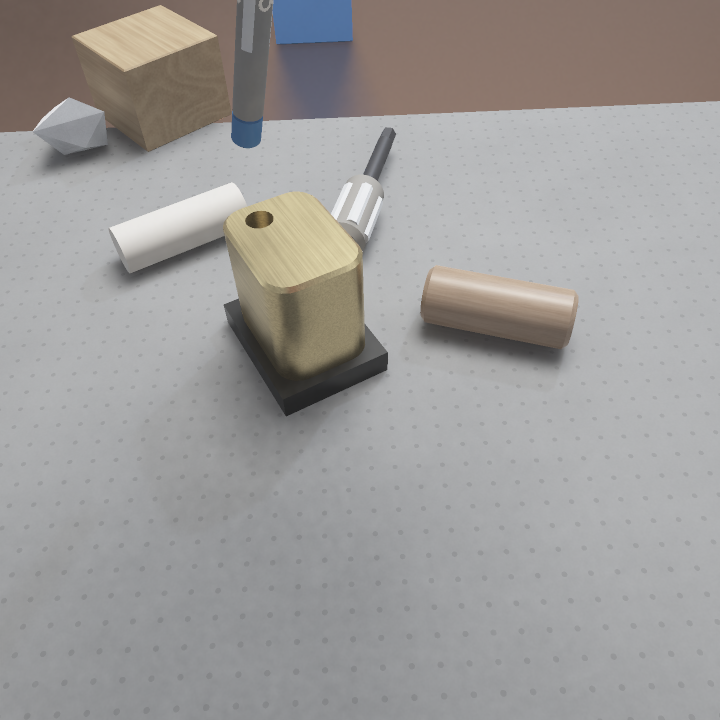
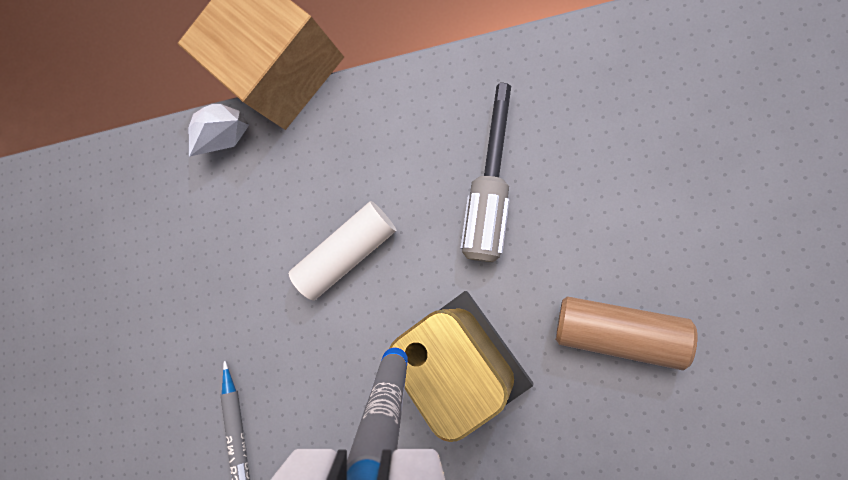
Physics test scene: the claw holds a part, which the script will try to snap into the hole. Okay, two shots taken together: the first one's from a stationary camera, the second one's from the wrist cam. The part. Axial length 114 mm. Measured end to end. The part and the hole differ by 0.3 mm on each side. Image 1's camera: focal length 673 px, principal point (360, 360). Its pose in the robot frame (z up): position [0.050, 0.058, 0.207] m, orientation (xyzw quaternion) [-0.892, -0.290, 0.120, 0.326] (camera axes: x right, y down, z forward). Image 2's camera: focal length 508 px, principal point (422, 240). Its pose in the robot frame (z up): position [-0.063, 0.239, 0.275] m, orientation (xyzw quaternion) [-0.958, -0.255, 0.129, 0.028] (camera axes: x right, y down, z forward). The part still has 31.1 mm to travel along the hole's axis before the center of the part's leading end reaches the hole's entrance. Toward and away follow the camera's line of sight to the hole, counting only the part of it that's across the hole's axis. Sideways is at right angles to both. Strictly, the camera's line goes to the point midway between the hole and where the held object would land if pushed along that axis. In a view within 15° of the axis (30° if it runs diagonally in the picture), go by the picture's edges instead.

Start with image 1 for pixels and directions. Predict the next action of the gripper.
Tilt the part's back end 11° left and 11° farther from the camera, pivoting on its leading end. Move the part 1.1 mm closer to the camera. Then slide it straight in.
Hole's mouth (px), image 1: (259, 219)
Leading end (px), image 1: (245, 140)
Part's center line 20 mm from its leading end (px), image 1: (249, 87)
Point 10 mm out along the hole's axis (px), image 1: (255, 196)
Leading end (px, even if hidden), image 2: (394, 359)
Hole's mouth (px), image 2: (416, 354)
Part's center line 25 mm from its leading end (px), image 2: (390, 377)
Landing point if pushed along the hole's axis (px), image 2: (415, 351)
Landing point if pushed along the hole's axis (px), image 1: (259, 217)
